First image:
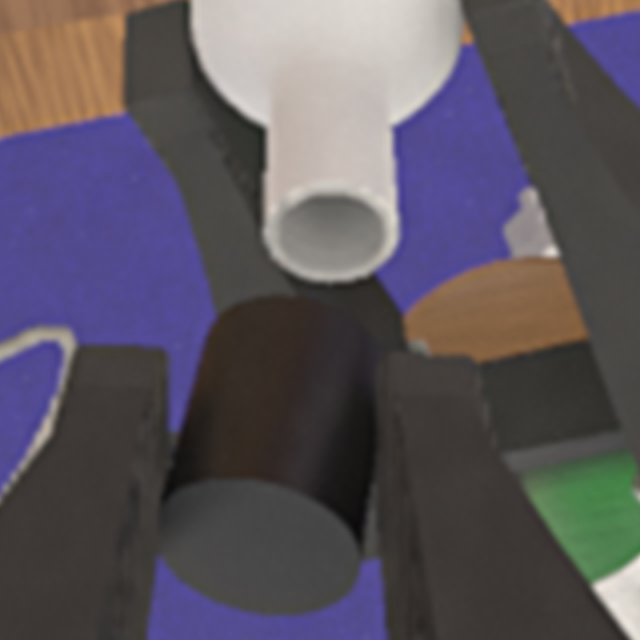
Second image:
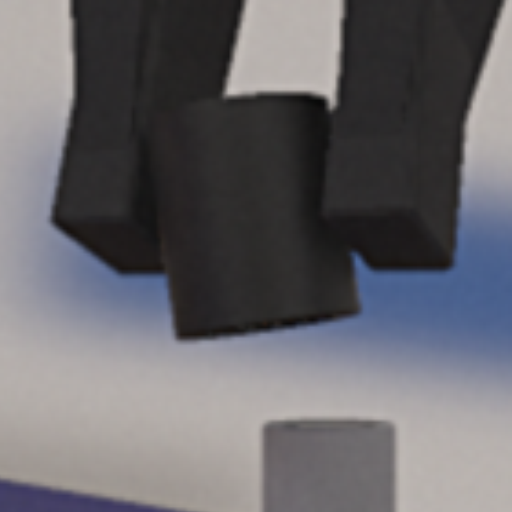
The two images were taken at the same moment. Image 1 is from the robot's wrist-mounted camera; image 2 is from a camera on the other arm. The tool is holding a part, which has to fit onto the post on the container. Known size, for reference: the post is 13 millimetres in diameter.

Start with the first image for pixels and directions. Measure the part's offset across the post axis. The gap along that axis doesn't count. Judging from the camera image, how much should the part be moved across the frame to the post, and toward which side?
3.5 mm toward the right

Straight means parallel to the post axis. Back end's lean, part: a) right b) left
b

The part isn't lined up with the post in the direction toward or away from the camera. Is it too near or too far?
Too far

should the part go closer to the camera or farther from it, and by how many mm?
closer to the camera, 7.2 mm
